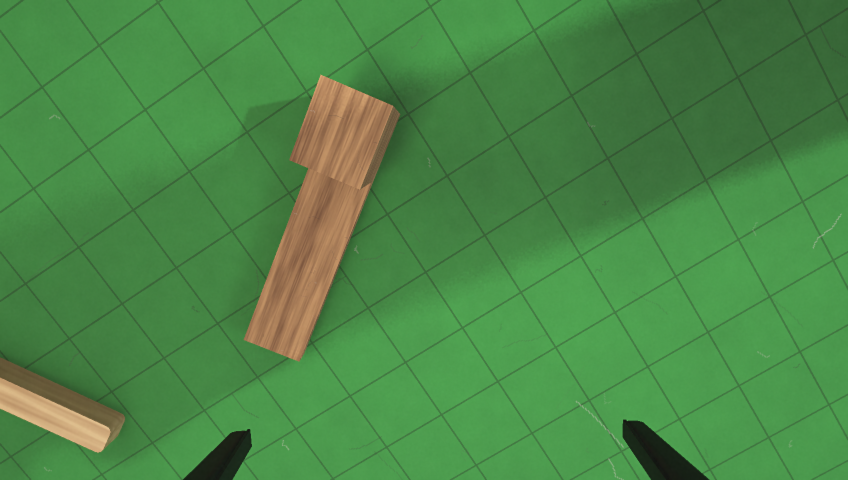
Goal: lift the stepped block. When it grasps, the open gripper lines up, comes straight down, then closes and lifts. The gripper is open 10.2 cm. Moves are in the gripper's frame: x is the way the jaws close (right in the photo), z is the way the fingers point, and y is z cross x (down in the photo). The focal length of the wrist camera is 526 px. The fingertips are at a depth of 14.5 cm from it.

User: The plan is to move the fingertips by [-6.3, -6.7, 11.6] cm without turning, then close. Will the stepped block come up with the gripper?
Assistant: No.

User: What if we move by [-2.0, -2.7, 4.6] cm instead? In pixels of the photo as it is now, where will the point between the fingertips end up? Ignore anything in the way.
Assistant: [376, 292]

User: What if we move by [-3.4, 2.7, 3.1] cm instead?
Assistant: [337, 460]

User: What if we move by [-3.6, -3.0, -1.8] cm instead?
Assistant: [278, 358]
